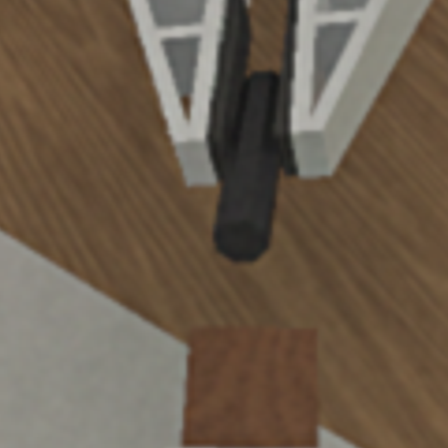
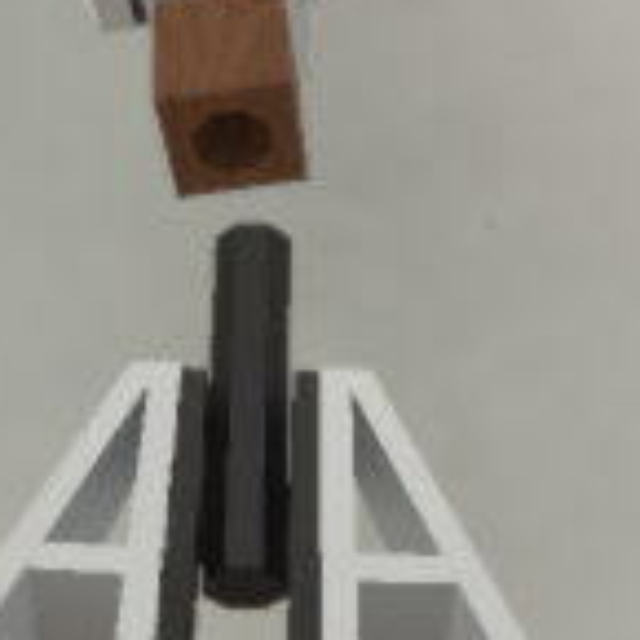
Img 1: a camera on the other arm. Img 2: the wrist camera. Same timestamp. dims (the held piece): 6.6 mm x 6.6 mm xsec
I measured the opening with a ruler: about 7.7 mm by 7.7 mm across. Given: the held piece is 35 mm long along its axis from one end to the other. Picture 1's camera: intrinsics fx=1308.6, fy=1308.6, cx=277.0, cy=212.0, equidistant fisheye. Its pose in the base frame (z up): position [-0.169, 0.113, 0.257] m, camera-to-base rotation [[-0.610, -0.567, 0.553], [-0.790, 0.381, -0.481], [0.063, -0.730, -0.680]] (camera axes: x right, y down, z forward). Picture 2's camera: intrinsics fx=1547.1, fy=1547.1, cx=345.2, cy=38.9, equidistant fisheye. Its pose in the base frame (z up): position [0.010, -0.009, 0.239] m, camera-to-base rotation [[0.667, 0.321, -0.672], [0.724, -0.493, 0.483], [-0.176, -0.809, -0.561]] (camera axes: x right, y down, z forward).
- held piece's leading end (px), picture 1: [240, 242]
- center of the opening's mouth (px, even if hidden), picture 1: [253, 367]
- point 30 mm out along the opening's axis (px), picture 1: [258, 192]
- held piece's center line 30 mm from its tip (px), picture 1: [262, 108]
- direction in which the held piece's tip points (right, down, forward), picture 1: [-0.08, 0.59, -0.80]
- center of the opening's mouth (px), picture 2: [231, 141]
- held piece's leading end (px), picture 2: [253, 245]
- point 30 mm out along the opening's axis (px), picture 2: [241, 366]
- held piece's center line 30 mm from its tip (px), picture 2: [246, 534]
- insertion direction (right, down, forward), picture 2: [-0.08, -0.59, 0.81]
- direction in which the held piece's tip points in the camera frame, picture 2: [-0.02, -0.65, 0.76]
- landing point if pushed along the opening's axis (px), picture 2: [246, 120]
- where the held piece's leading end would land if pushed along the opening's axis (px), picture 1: [236, 352]

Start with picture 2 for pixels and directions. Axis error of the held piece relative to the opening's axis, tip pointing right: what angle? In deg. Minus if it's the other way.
4

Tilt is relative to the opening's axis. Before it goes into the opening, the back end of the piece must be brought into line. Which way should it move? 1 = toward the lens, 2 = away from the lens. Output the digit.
1

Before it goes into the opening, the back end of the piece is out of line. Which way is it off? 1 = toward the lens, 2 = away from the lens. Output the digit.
2

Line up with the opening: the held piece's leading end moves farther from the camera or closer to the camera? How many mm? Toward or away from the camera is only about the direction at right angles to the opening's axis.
farther, 2.7 mm

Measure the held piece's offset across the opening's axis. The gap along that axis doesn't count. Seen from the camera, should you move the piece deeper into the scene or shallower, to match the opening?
Deeper

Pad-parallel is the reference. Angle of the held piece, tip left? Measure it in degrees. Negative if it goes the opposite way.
1

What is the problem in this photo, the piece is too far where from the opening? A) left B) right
B
